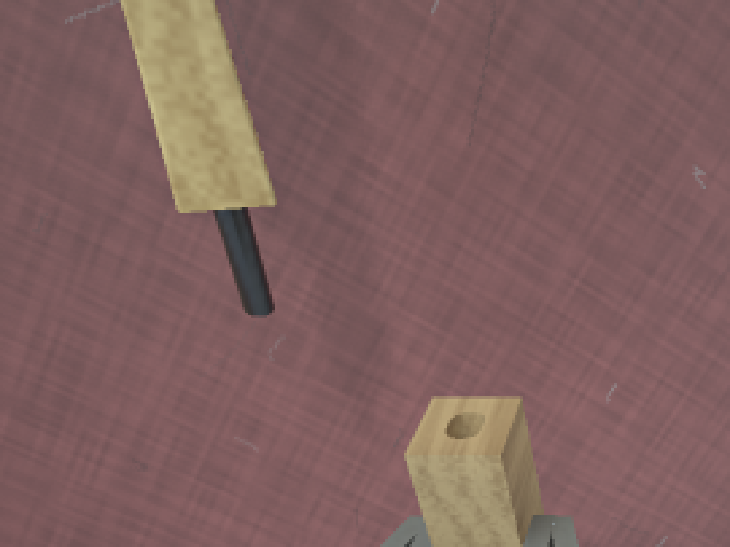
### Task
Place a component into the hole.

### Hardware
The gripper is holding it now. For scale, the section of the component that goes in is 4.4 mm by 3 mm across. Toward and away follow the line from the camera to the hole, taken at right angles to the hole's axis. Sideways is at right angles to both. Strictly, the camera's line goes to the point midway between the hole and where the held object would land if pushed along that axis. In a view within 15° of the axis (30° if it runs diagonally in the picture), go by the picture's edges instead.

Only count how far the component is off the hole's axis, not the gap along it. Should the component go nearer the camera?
Yes
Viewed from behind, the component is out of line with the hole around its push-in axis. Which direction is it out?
Counterclockwise
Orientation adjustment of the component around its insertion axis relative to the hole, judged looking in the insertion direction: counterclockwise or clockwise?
clockwise
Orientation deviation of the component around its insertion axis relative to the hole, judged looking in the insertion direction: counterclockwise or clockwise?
counterclockwise
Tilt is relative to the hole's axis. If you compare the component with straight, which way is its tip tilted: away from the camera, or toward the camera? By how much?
Away from the camera, 11 degrees
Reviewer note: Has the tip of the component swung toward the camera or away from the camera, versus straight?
The tip has swung 11° away from the camera.
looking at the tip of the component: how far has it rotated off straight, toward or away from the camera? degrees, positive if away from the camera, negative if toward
+11°
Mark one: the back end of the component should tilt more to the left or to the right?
left
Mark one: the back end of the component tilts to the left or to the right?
right
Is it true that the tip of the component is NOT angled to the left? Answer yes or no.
no
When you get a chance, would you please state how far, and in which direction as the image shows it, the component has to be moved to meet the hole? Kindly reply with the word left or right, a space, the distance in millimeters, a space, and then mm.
right 15.4 mm
